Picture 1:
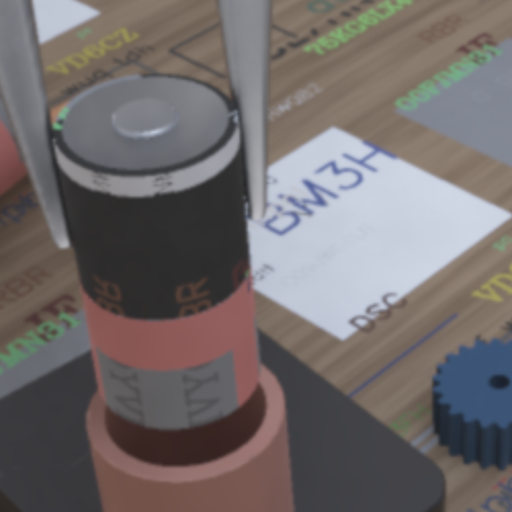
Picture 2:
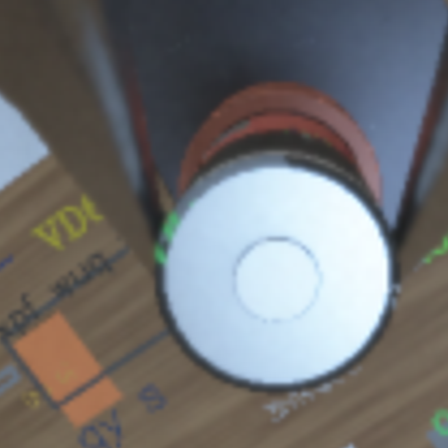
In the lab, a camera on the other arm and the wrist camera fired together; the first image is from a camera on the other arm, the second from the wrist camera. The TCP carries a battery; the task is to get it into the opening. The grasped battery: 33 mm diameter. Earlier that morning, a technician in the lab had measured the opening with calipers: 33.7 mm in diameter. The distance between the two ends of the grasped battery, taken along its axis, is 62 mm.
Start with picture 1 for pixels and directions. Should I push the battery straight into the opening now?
Yes. It's lined up and straight, so guide it straight in.
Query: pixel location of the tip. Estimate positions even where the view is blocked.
[179, 373]
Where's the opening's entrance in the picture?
[185, 409]
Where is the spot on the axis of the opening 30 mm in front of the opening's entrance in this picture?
[170, 297]
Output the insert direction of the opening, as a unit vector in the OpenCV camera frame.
[0.02, 0.75, 0.66]
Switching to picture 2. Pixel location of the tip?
[278, 199]
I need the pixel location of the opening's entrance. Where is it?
[280, 192]
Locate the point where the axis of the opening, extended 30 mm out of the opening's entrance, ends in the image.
[278, 219]
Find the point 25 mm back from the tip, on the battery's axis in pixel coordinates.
[278, 225]
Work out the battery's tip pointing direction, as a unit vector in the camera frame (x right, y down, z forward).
[-0.06, -0.34, 0.94]
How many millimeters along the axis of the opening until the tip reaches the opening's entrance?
9.9 mm
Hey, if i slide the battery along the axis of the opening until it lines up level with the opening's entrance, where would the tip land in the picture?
[278, 191]
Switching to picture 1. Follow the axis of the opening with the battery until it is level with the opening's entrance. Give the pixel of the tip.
[184, 409]
